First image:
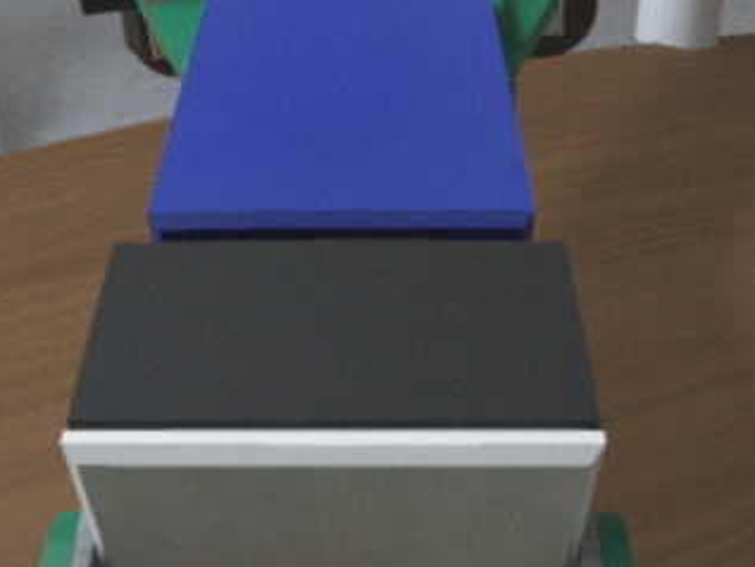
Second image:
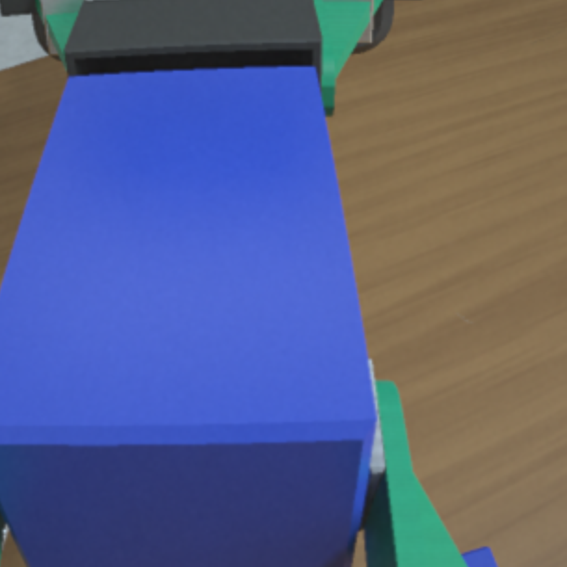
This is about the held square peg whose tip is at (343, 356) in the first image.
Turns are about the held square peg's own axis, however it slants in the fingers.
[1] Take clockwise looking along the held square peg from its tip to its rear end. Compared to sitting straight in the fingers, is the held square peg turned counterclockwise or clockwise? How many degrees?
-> 3.5 degrees clockwise

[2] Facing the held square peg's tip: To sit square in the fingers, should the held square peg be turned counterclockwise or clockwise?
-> counterclockwise

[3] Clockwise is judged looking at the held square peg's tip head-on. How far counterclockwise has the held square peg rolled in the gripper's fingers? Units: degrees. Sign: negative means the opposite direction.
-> -3.5
